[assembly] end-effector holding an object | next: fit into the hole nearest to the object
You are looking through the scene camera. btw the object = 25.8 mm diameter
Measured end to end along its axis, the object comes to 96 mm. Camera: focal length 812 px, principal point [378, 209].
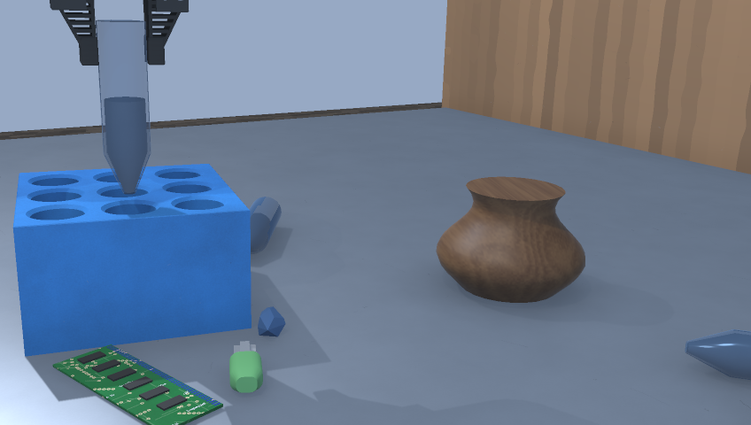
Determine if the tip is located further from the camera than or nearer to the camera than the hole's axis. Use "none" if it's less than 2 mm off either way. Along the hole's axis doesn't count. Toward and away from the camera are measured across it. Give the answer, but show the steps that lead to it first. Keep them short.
Tip at [129, 193], hole at [130, 207]
Gap along the axis ≈ 6.7 mm
Pushed straight in, it lands at [130, 204]
Its miss has a component of 2.8 px further from the camera
Scale that way ≈ 0.46 px/mm
Offset = 2.8 / 0.46 = 6.1 mm
Answer: further
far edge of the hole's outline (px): [130, 200]
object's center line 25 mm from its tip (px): [127, 150]
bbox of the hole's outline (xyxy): [104, 200, 156, 213]
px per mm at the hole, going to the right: 1.8
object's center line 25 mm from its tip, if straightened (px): [127, 150]
